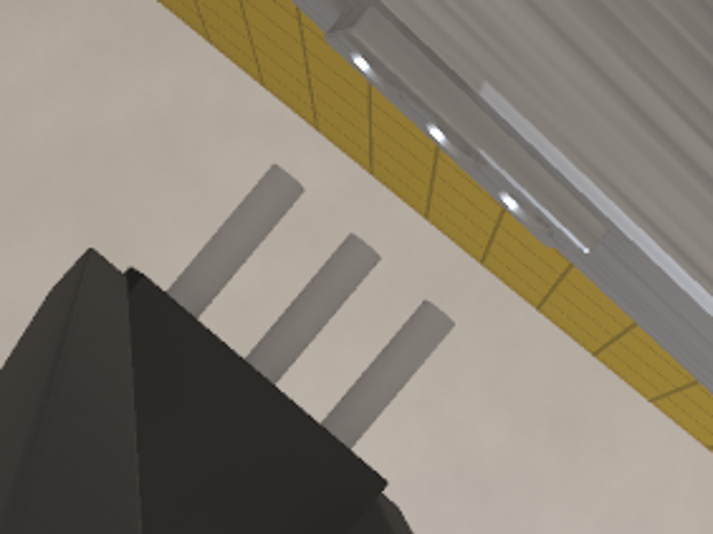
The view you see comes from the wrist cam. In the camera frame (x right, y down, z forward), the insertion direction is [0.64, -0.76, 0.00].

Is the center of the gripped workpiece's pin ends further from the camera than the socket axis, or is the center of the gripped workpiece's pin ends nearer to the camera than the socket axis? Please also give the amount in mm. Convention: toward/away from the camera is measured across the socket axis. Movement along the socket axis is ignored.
0 mm
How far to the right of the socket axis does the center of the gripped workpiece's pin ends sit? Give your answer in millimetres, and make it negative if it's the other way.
0
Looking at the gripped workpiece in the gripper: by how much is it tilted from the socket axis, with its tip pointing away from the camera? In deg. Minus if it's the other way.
0
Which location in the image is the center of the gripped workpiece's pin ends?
(365,245)
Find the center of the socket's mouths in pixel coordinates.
(453,146)
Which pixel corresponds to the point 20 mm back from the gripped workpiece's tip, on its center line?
(254,378)
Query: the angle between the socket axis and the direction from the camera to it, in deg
79°
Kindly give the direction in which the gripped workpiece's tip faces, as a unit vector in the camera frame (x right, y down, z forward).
[0.64, -0.76, 0.00]
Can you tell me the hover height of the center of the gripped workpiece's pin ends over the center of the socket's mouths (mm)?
15 mm
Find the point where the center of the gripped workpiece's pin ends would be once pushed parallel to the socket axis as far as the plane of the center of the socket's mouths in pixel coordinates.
(451,143)
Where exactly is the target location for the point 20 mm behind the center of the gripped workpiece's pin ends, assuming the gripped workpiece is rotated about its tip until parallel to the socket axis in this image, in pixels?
(254,378)
